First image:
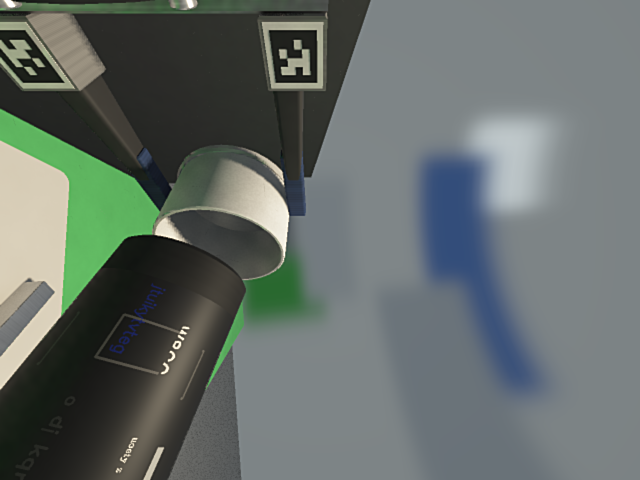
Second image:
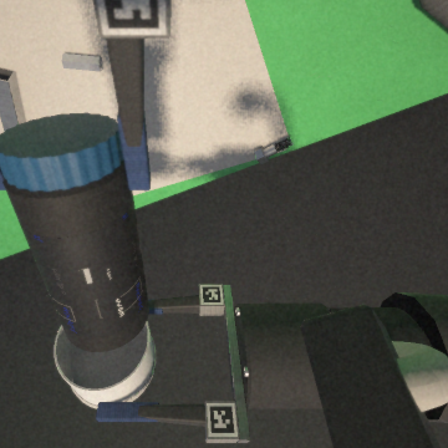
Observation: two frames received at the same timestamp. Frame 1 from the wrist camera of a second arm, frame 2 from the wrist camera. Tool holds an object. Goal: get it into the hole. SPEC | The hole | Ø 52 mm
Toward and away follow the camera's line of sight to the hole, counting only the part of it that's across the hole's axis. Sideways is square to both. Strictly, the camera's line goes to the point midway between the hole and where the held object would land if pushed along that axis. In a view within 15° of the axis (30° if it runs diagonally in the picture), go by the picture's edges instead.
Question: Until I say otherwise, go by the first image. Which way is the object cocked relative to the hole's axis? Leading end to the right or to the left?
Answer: right

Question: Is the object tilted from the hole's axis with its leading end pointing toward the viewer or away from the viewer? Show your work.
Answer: If it were straight, the object would be seen about 63° from end-on
It's seen about 71° from end-on
Its tail end leans 71 - 63 = 8° away from the viewer, so its leading end points toward the viewer
So: toward
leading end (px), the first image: [190, 268]
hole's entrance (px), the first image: [222, 251]
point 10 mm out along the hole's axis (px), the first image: [216, 271]
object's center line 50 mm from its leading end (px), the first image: [103, 416]
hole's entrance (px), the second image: [102, 338]
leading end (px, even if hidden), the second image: [107, 314]
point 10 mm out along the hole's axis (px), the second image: [99, 331]
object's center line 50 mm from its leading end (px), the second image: [89, 248]
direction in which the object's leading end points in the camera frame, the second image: [0.05, 0.82, 0.57]
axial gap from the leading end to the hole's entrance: 10.6 mm
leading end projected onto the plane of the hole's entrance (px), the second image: [110, 322]
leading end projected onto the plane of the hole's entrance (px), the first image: [198, 246]

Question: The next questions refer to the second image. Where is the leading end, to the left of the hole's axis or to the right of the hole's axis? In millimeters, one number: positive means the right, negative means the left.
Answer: 7.6
